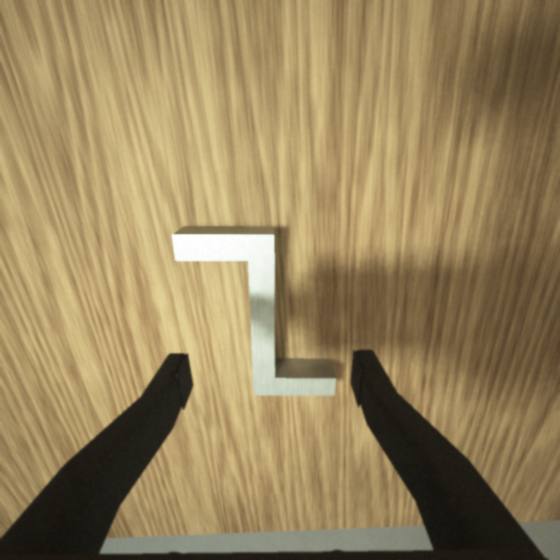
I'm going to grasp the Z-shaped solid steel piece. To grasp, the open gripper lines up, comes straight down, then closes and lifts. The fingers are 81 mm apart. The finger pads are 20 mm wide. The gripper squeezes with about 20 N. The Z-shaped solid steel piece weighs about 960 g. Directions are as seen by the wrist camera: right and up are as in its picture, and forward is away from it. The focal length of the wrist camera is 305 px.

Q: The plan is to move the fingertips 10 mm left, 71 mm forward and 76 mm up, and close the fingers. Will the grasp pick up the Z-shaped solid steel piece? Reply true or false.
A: false

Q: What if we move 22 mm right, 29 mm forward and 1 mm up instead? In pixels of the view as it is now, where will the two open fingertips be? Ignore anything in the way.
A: (242, 353) and (377, 351)

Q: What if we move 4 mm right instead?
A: (198, 369) and (359, 366)

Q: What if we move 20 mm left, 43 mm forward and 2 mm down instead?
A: (179, 352) and (305, 350)

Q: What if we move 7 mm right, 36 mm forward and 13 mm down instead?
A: (219, 373) and (348, 370)
